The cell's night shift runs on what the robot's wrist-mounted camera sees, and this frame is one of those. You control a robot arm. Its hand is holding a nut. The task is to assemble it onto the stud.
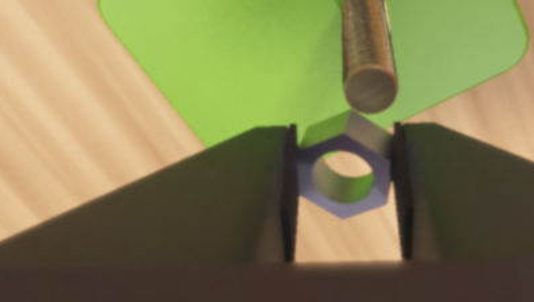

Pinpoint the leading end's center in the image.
(350,151)
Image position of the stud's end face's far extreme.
(372,115)
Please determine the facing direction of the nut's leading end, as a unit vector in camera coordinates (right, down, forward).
[0.18, -0.59, 0.79]
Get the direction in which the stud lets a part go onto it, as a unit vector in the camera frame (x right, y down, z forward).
[0.00, -0.59, 0.81]
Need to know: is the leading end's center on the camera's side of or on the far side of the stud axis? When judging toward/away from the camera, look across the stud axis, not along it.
far side
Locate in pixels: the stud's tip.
(370,91)
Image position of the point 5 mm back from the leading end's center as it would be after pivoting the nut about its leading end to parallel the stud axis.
(351,171)
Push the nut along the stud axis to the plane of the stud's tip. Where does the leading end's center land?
(350,147)
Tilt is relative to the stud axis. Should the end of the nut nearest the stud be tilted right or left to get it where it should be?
left
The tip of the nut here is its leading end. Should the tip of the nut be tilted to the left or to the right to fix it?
The tip should be tilted to the left.
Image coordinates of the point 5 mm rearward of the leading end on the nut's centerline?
(344,171)
